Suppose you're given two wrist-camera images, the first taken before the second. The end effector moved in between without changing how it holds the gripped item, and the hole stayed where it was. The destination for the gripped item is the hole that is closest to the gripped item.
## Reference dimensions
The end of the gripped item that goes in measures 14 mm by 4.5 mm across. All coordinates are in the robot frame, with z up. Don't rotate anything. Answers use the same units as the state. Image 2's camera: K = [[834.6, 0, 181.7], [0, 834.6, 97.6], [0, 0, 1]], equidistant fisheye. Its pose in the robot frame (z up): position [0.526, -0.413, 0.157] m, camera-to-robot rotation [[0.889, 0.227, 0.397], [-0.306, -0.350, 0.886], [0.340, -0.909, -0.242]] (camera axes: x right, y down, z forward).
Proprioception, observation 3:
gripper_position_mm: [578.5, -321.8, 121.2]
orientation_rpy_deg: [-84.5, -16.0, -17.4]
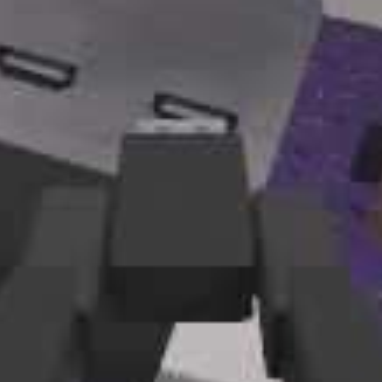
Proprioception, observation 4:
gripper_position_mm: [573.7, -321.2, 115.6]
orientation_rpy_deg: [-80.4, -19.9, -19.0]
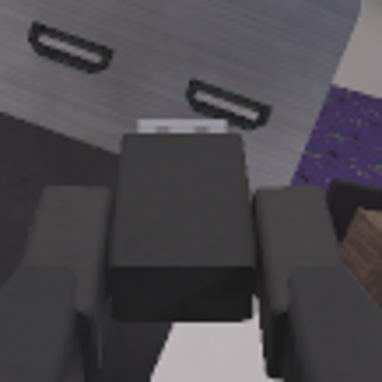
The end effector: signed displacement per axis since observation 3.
[-4.8, 0.6, -5.6]
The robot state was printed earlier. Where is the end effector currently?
[573.7, -321.2, 115.6]
